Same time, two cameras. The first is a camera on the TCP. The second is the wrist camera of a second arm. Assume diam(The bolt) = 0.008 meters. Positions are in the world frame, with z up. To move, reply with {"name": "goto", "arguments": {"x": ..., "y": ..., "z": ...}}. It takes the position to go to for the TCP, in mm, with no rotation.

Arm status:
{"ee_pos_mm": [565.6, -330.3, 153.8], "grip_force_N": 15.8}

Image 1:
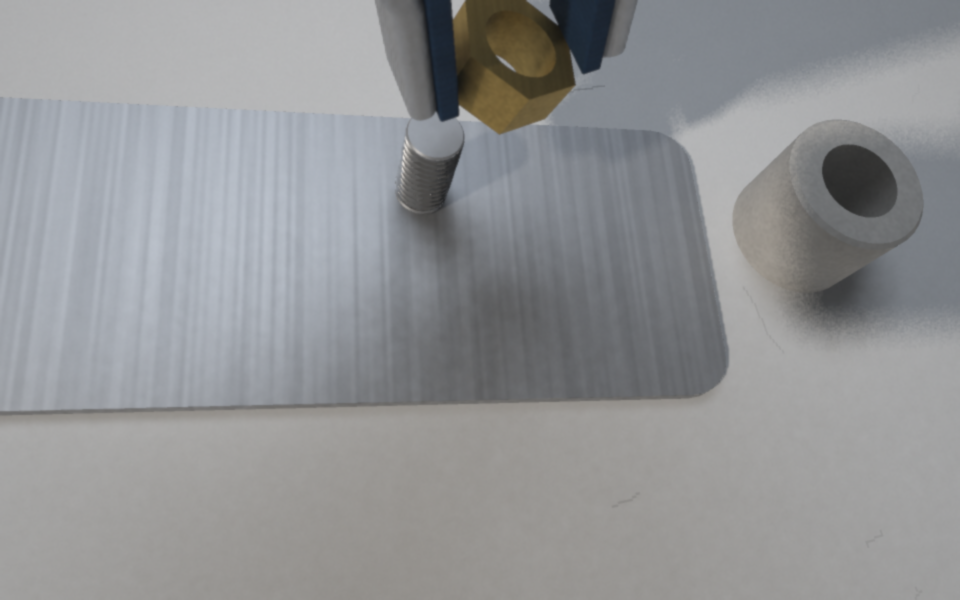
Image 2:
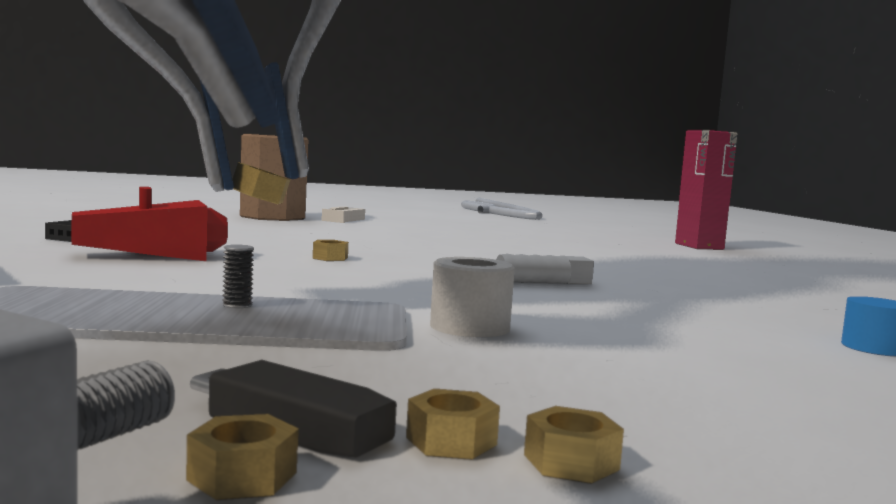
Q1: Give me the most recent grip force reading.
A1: 15.8 N
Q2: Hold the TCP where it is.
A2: {"name": "goto", "arguments": {"x": 565.6, "y": -330.3, "z": 153.8}}
